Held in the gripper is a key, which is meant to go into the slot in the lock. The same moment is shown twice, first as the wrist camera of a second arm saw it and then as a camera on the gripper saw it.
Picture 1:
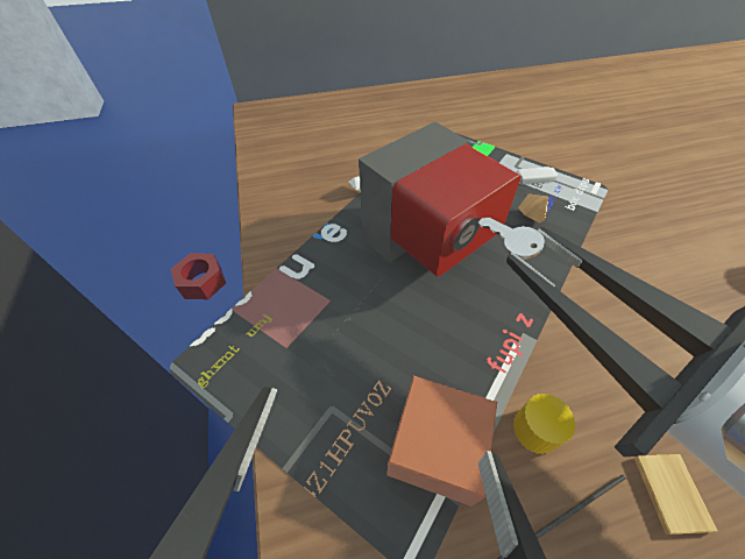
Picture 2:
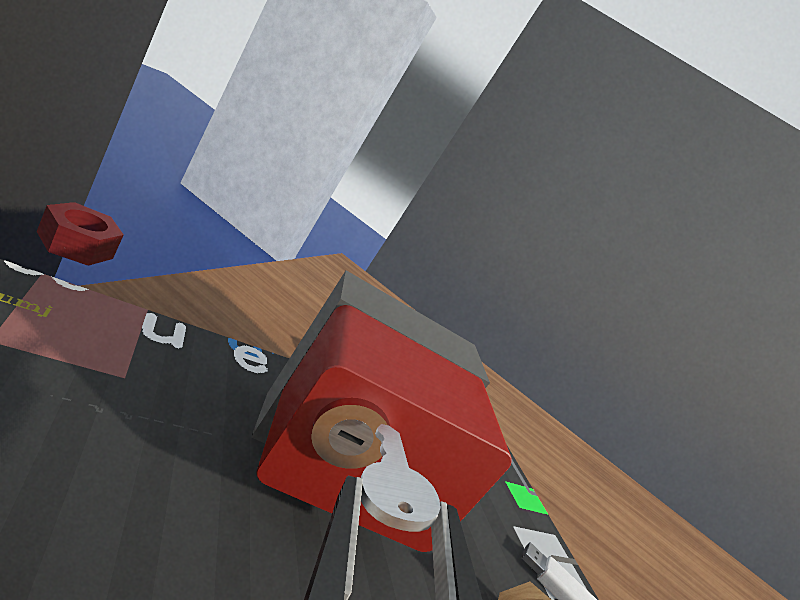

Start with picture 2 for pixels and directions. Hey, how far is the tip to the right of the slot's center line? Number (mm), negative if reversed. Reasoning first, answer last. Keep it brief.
Tip at (384, 427), slot at (351, 437)
Gap along the axis ≈ 3.7 mm
Pushed straight in, it lands at (383, 420)
Its miss has a component of 32.2 px to the right
Scale that way ≈ 3.05 px/mm
Offset = 32.2 / 3.05 = 10.6 mm
Final answer: 10.6
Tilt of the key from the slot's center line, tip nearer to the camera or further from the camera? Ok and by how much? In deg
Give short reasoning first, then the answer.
If it were straight, the key would be seen about 38° from end-on
It's seen about 34° from end-on
Its back end leans 38 - 34 = 4° nearer to the camera, so its tip points further from the camera
Final answer: Further, 4°
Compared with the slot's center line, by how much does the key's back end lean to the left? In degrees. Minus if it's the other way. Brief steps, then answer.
Tip at (384, 427)
30 mm back along its center line: (398, 492)
If it were straight, that would be at (385, 500)
The difference has a component of 12.7 px to the right
At about 3.83 px/mm, that's 12.7 / 3.83 = 3.3 mm
Its back end leans asin(3.3 / 30) = 6° that way, so its tip points to the left
Final answer: -6
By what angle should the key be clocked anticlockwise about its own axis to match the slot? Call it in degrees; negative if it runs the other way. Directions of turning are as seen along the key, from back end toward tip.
-12
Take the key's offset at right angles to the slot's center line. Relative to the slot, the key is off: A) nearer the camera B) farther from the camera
A
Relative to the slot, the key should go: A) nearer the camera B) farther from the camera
B
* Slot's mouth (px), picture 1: (467, 234)
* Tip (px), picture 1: (480, 221)
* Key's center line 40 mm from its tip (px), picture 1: (537, 249)
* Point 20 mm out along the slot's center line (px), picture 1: (490, 252)
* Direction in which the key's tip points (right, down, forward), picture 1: [-0.69, -0.49, 0.53]
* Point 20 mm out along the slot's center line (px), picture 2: (347, 482)
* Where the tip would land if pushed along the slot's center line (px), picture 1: (476, 218)
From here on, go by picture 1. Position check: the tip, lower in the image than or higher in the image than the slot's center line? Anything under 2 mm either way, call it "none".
Higher
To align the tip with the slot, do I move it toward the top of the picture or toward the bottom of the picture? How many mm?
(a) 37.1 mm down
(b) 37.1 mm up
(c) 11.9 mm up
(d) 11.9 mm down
d
